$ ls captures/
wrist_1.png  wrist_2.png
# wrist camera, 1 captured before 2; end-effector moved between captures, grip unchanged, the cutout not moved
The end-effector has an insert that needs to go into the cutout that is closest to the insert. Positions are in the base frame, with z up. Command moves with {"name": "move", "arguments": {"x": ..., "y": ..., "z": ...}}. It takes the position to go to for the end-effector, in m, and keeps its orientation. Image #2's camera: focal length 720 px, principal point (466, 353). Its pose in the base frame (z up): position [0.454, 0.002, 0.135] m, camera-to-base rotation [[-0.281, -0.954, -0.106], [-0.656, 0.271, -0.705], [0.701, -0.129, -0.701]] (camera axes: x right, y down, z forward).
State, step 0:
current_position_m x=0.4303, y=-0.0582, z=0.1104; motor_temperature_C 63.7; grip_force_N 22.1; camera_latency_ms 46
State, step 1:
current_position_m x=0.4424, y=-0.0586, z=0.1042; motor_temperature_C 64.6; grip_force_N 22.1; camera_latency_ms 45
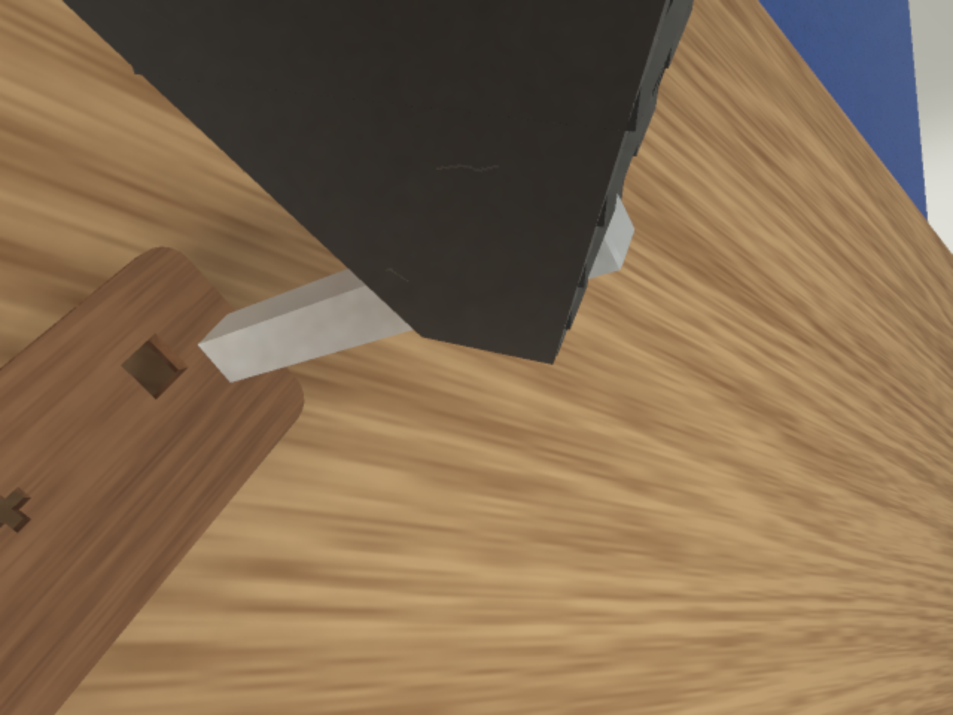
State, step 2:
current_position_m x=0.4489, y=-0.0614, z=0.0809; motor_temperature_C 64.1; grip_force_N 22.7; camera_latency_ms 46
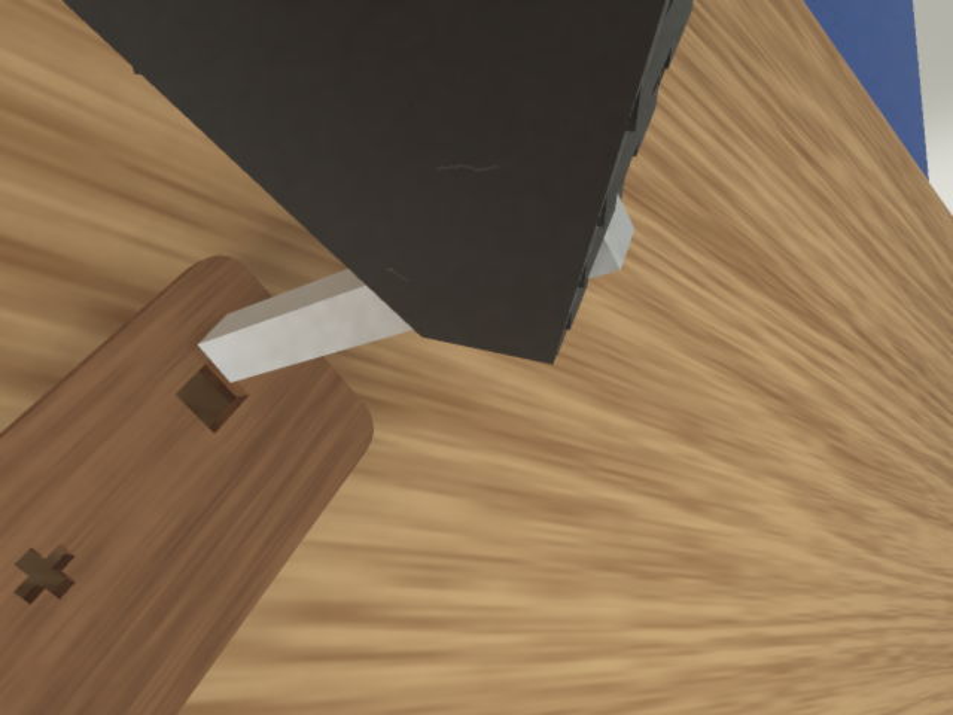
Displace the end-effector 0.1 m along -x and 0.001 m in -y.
{"name": "move", "arguments": {"x": 0.3489, "y": -0.0624, "z": 0.0809}}
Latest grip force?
22.7 N
